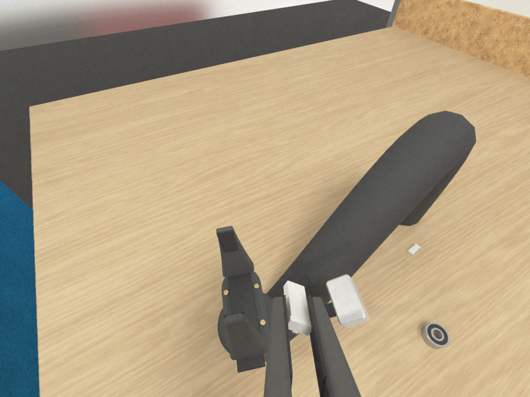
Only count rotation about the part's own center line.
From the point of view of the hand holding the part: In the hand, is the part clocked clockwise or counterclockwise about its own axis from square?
clockwise

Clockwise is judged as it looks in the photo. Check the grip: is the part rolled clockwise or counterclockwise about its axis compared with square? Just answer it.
clockwise

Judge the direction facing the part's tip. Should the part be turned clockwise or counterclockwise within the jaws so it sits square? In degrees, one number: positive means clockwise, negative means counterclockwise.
25.9

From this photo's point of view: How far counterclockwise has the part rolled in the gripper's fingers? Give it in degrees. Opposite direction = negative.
-25.9
